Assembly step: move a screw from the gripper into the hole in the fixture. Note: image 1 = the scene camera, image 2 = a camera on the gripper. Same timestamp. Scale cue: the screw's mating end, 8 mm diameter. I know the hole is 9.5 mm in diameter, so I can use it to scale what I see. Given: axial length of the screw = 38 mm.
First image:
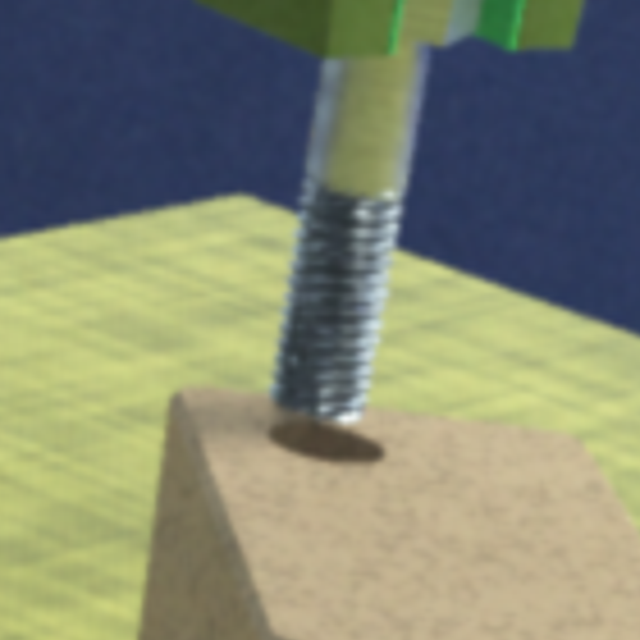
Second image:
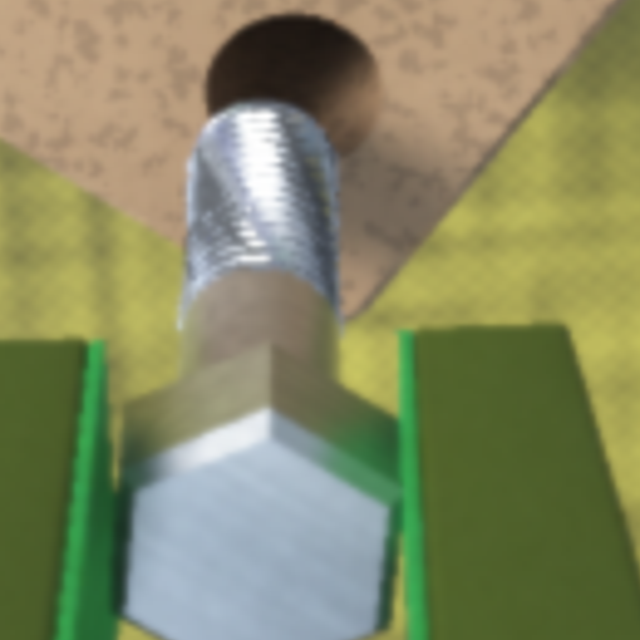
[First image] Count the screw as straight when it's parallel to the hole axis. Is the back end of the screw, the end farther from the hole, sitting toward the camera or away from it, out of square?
Toward the camera
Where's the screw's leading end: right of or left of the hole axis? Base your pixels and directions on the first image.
Left
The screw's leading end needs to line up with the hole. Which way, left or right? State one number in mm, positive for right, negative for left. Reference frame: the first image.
1
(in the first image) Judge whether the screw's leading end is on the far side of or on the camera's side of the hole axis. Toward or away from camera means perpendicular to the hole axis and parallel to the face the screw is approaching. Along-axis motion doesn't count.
Far side
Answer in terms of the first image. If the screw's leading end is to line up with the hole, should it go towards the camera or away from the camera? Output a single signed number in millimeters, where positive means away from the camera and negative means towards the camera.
-3
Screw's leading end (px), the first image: (315, 406)
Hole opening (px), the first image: (327, 443)
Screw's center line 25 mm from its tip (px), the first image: (369, 97)
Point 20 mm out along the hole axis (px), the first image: (364, 194)
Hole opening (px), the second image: (294, 93)
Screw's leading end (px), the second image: (263, 164)
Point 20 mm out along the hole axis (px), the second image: (292, 287)
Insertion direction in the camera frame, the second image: [-0.03, -0.43, 0.90]
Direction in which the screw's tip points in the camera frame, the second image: [-0.03, -0.40, 0.92]
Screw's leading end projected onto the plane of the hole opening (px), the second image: (263, 148)
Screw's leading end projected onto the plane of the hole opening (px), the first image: (312, 427)
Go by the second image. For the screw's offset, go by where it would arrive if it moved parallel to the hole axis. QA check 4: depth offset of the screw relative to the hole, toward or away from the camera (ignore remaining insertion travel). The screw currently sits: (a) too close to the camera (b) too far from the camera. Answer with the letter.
b
